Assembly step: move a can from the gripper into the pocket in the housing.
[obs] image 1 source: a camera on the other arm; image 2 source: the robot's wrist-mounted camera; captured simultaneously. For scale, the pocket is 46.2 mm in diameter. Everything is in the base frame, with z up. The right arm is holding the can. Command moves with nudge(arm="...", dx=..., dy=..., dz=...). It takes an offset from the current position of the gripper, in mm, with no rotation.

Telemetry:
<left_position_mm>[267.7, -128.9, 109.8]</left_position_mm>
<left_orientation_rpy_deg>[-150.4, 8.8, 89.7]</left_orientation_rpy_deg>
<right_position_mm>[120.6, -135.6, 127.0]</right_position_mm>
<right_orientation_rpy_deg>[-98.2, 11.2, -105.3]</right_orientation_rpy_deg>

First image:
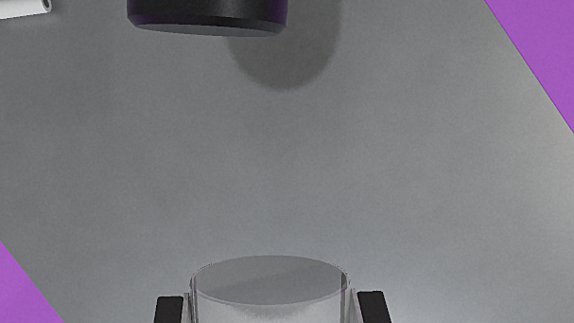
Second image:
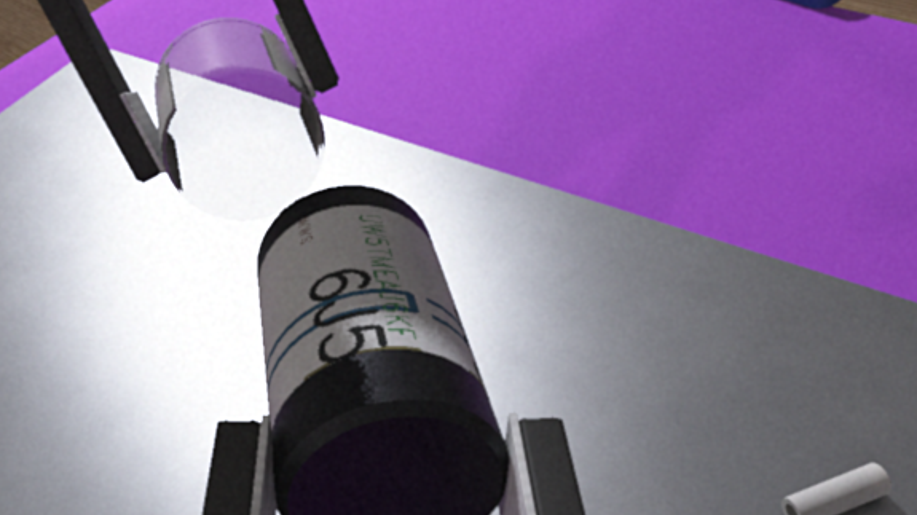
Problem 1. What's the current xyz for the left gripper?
[267.7, -128.9, 109.8]

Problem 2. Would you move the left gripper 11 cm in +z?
nudge(arm="left", dx=0.0, dy=0.0, dz=110.0)
